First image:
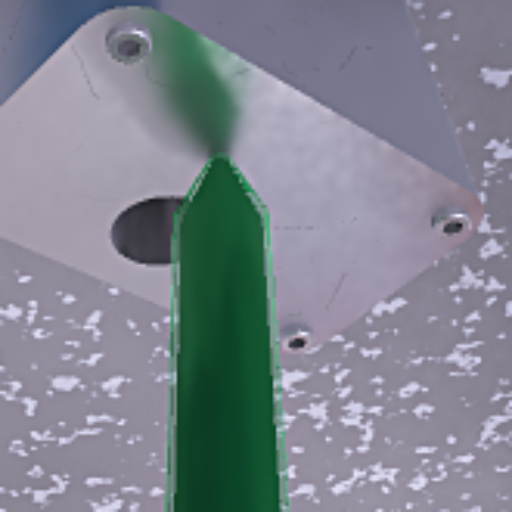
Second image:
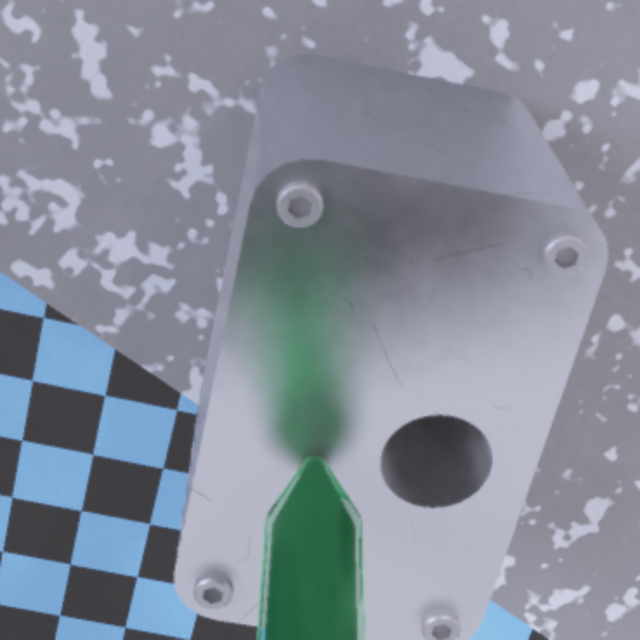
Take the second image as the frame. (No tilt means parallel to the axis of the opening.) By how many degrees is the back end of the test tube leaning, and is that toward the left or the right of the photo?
3°, toward the left.
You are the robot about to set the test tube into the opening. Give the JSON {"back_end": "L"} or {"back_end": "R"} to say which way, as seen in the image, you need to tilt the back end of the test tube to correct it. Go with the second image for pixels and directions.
{"back_end": "R"}
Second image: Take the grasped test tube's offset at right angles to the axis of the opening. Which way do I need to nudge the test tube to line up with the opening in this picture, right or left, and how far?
Right, 15.2 mm
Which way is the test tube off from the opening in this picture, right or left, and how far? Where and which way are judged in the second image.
Left, 15.2 mm
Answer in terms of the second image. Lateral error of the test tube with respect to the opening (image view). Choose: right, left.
Left
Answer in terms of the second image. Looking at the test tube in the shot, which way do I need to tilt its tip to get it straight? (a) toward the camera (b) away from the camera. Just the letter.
b
